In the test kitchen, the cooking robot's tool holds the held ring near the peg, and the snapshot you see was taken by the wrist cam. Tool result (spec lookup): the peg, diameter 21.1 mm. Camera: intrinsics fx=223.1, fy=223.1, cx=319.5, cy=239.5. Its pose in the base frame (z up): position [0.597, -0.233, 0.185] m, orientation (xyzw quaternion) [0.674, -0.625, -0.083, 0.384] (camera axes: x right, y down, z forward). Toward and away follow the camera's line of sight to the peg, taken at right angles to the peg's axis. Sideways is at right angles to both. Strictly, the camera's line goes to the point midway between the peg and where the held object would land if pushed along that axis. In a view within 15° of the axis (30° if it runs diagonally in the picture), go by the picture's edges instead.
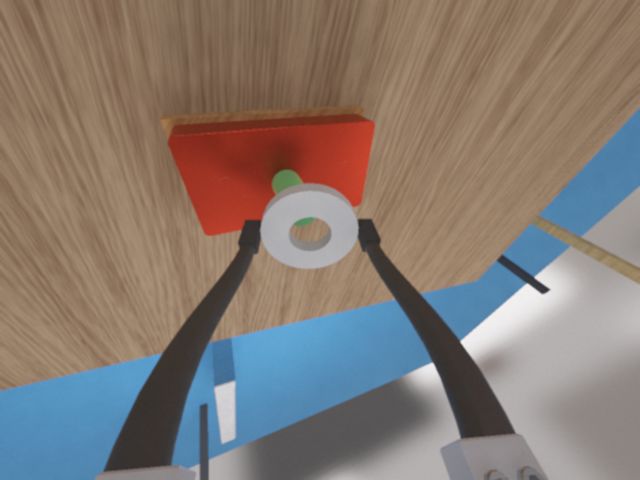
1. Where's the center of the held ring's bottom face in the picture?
[309, 226]

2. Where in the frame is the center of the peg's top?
[303, 212]

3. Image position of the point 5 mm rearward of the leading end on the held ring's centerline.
[309, 231]

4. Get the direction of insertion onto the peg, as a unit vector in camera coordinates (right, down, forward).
[-0.37, -0.62, 0.69]

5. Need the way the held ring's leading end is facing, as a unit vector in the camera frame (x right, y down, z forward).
[-0.07, -0.63, 0.77]

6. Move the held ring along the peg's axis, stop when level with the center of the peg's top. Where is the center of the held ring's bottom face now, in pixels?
[305, 218]

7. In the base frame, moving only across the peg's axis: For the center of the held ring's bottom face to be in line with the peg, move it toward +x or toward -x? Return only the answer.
+x

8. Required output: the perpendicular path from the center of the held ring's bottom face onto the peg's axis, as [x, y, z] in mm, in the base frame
[4.4, 1.9, 0.0]

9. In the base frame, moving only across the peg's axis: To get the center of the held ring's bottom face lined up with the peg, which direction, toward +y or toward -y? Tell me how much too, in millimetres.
+y, 1.9 mm

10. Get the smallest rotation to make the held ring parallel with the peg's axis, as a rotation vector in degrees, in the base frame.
[18, 1, 0]

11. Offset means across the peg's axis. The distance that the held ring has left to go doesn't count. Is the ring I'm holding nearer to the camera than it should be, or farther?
It's farther than it should be.

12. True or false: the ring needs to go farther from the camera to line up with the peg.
False

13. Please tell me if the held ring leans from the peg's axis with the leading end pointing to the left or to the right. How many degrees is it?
Right, 15.2 degrees

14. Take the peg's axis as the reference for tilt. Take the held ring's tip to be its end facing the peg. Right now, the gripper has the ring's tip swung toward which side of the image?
Right

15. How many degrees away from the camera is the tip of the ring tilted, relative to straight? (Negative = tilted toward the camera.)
9.1°

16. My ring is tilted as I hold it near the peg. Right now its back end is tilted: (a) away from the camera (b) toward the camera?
b

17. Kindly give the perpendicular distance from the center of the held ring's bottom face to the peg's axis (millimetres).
4.8 mm

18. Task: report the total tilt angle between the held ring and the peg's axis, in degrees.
17.7 degrees
